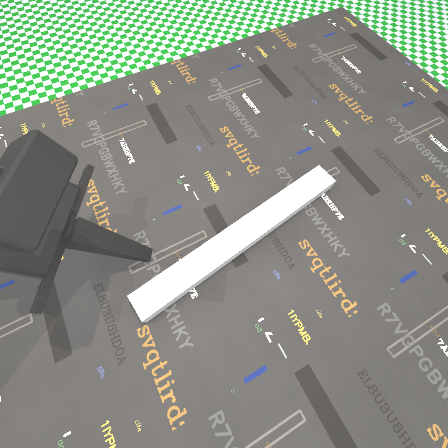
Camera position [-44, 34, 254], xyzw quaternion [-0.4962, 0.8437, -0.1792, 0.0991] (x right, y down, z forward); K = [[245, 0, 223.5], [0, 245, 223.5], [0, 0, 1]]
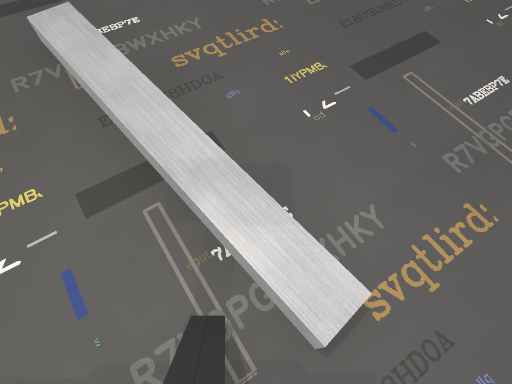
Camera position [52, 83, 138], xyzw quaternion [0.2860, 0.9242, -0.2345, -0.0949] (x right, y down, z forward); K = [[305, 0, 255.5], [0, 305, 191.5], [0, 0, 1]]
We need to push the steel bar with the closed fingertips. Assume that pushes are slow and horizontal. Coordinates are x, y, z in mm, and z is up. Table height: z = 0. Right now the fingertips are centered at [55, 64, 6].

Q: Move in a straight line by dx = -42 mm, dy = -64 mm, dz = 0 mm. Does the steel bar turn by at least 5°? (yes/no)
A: yes
